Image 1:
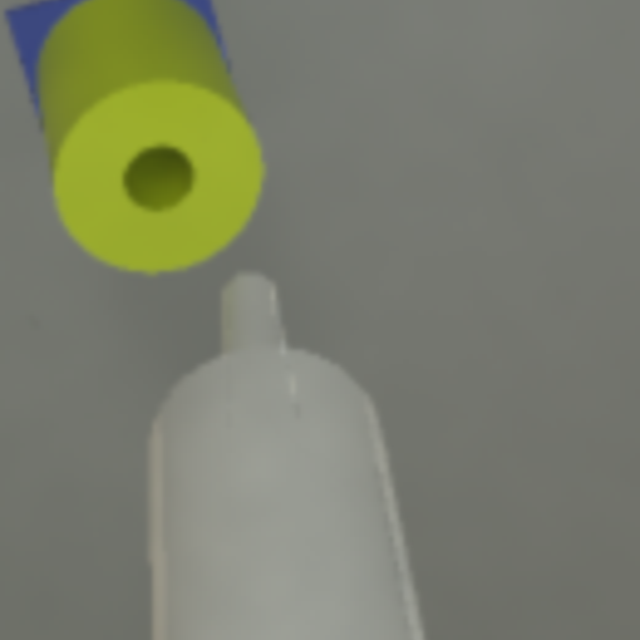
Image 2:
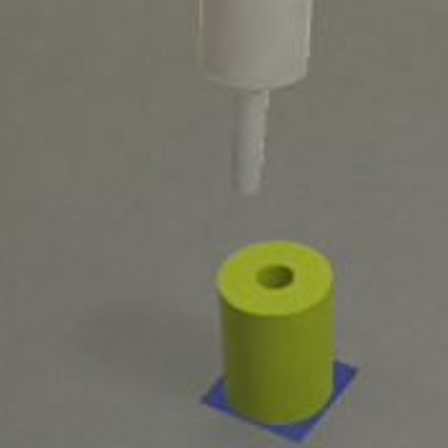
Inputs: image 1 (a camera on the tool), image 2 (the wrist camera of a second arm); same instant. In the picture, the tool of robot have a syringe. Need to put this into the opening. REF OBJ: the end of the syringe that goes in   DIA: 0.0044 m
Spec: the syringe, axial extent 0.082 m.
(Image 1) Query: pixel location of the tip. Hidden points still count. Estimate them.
(249, 295)
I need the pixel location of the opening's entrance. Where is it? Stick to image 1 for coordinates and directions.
(159, 178)
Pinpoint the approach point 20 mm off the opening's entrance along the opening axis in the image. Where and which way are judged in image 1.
(197, 312)
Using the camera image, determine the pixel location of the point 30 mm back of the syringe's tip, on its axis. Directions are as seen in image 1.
(280, 580)
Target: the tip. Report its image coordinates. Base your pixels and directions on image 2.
(246, 186)
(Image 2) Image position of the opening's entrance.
(275, 276)
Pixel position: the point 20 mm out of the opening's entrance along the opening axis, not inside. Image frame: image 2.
(271, 157)
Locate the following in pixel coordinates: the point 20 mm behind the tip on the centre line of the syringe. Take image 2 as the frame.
(253, 49)
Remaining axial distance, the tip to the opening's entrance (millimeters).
17.1 mm
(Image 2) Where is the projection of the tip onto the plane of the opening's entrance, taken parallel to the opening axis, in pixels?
(250, 288)
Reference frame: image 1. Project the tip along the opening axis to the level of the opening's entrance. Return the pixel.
(211, 183)
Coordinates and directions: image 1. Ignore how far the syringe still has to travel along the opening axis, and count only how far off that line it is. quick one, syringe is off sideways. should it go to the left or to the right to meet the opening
to the left
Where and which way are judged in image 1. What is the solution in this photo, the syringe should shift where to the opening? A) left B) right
A
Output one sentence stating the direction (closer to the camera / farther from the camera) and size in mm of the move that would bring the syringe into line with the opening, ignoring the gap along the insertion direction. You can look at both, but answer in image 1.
Move it 1.7 mm closer to the camera.
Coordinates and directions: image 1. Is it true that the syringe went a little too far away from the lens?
Yes
